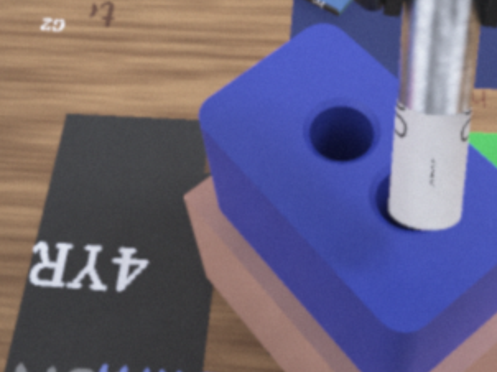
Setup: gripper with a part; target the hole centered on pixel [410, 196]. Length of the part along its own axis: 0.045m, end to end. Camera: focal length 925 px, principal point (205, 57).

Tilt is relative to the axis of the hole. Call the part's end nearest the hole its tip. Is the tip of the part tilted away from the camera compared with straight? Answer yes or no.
no
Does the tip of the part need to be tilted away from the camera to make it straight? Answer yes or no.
yes
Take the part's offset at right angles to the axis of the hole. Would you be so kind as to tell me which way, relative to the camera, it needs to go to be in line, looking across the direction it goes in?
Away from the camera
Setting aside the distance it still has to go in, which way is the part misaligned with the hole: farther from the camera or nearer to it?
Nearer
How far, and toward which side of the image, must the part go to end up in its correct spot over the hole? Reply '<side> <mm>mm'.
left 2.6mm
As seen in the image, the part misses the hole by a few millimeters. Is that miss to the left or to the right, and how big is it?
To the right, 2.6 mm
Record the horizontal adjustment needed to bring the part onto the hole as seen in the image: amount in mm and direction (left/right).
2.6 mm left
